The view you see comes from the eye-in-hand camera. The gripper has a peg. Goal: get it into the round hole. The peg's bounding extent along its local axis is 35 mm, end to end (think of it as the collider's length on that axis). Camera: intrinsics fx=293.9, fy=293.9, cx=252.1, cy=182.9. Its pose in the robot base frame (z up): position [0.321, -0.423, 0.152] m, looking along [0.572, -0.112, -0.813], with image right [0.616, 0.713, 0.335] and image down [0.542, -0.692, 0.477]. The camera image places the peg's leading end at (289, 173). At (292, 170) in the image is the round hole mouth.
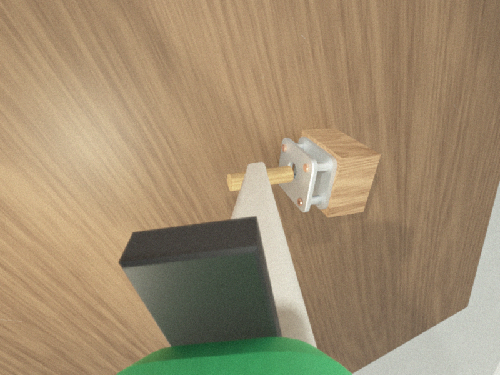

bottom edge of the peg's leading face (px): (290, 181)
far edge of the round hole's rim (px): (288, 170)
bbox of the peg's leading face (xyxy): [285, 165, 293, 181]
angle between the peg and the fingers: 69°
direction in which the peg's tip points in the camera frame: [0.93, -0.14, 0.34]
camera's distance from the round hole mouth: 17.0 cm
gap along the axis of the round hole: 3.1 mm
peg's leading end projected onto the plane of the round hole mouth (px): (294, 173)
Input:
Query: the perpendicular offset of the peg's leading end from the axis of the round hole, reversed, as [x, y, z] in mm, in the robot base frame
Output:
[-0.1, 0.1, -3.1]
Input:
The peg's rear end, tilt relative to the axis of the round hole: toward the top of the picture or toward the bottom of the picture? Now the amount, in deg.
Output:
2° down
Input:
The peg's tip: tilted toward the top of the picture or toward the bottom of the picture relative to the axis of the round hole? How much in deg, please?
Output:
2° up
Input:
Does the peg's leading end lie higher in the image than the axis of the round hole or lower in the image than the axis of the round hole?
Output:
lower
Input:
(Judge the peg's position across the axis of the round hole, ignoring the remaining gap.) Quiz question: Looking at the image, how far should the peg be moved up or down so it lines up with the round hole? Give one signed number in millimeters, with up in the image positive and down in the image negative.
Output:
+1.6 mm
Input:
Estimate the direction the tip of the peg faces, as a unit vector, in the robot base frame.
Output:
[0.69, 0.72, -0.03]
